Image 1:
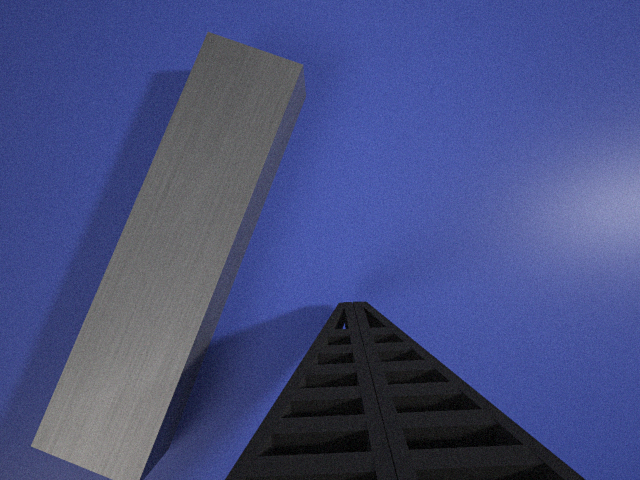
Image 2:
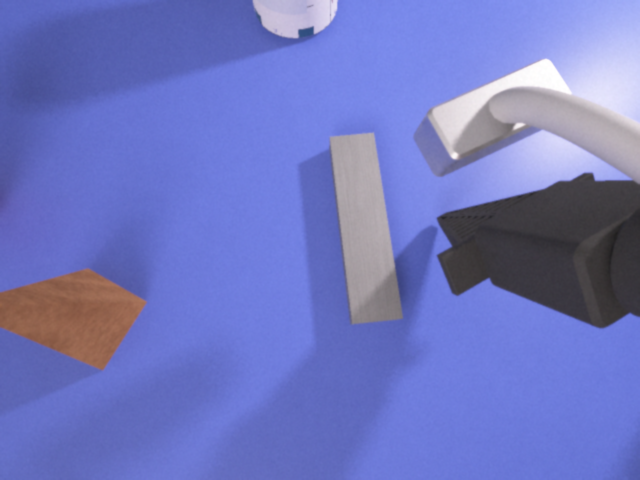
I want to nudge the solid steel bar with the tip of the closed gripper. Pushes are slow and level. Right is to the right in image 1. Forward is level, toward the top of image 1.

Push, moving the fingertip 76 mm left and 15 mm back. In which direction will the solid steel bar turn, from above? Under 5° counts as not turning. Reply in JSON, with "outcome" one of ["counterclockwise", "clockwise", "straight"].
{"outcome": "clockwise"}

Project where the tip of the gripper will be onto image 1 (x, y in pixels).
(129, 353)

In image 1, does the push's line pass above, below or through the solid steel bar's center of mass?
Below it
